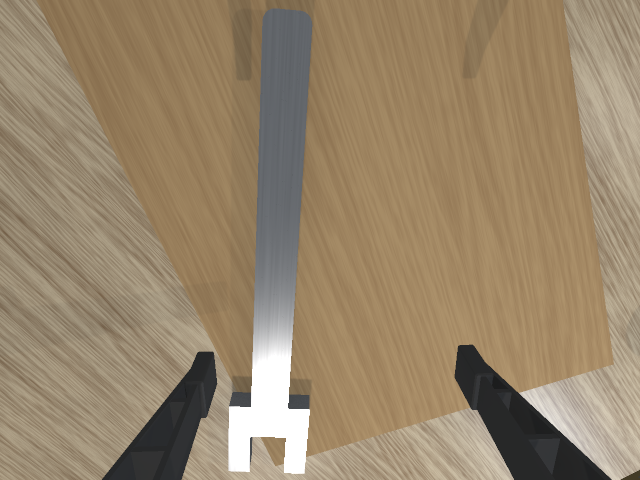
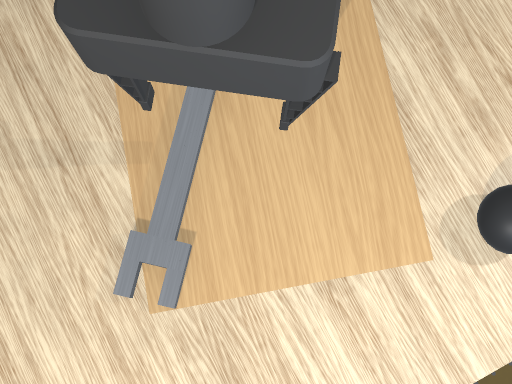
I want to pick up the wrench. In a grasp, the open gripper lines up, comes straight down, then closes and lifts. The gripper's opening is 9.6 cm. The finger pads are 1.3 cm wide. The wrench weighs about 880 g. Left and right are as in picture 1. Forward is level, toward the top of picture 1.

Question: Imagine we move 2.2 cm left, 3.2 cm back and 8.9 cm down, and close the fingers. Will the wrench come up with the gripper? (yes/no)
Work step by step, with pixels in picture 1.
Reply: Open fingertips: (214, 324) and (367, 320)
Their height above the table: 0.8 cm
Way in: clear.
The fingers overlap it by 0.6 cm from their tips.
Width at the pads: 2.4 cm
Once gripped, the pads press on it head-on.
Weight: about 880 g
Center of mass: (275, 299), 1.6 cm horizontally from the middle of where it's gripped
The pads can hold that.
Answer: yes

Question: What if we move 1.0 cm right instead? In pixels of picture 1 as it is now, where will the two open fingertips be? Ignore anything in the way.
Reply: (240, 367) and (479, 361)

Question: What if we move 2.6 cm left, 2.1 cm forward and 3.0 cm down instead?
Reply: (166, 288) and (380, 283)
